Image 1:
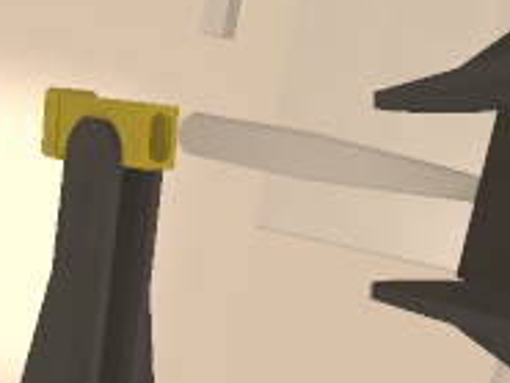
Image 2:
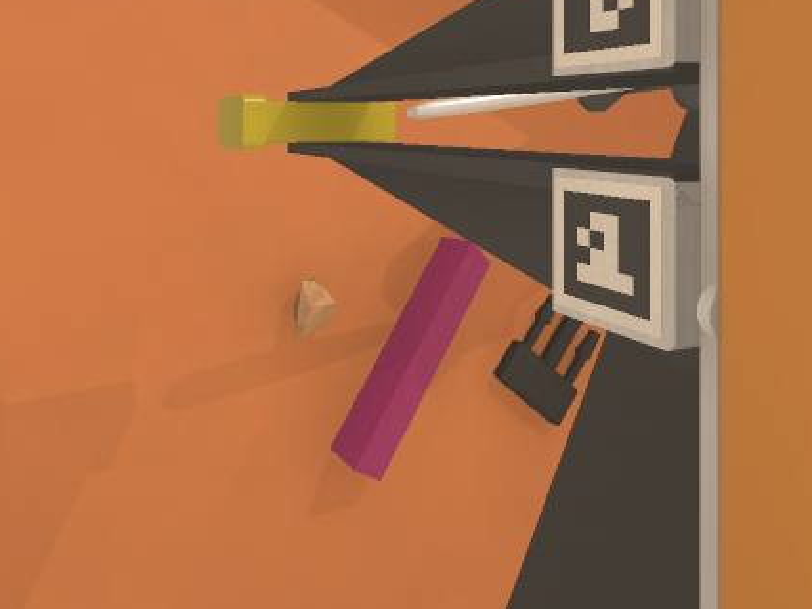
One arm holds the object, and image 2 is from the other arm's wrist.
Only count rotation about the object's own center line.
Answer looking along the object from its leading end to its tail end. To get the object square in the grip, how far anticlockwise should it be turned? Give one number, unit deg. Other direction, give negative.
-10.4

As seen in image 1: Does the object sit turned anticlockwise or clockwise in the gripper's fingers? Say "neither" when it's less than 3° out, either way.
Clockwise

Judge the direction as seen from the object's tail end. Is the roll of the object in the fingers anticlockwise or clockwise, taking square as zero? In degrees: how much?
10.4° clockwise

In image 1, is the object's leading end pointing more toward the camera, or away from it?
Away
